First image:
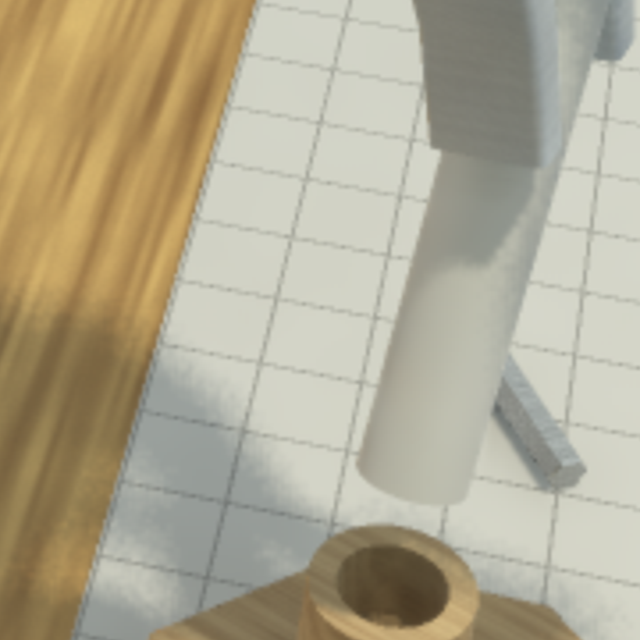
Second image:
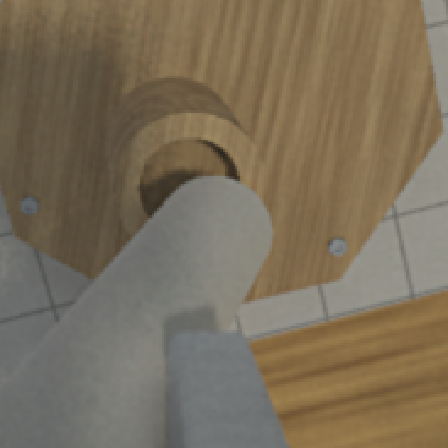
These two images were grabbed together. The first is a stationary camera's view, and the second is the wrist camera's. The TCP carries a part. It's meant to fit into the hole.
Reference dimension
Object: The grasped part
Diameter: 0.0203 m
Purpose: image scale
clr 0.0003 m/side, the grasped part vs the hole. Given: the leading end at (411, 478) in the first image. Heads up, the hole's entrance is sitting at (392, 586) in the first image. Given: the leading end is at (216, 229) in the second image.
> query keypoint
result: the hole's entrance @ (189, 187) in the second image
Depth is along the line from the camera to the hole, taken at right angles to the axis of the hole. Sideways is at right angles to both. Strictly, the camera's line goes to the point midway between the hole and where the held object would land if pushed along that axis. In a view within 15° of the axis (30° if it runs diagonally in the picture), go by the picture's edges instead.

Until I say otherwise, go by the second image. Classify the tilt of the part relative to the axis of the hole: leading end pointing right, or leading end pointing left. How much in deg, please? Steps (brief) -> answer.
Leading end at (216, 229)
50 mm back along its center line: (139, 340)
If it were straight, that would be at (266, 346)
The difference has a component of 115.1 px left
At about 7.25 px/mm, that's 115.1 / 7.25 = 15.9 mm
Its back end leans asin(15.9 / 50) = 19° that way, so its leading end points right
Final answer: Right, 19°
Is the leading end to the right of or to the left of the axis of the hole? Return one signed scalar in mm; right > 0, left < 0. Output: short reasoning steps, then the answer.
Leading end at (216, 229), hole at (189, 187)
Gap along the axis ≈ 28.6 mm
Pushed straight in, it lands at (196, 185)
Its miss has a component of 7.5 px right
Scale that way ≈ 4.91 px/mm
Offset = 7.5 / 4.91 = 1.5 mm
Final answer: 1.5
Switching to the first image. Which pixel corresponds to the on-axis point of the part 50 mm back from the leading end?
(484, 220)
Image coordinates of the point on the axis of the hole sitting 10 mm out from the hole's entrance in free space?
(399, 547)
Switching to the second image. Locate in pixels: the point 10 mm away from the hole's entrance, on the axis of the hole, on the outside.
(195, 201)
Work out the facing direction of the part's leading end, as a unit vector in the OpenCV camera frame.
[0.34, -0.26, 0.90]
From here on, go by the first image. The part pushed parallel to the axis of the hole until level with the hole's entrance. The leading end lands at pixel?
(391, 592)
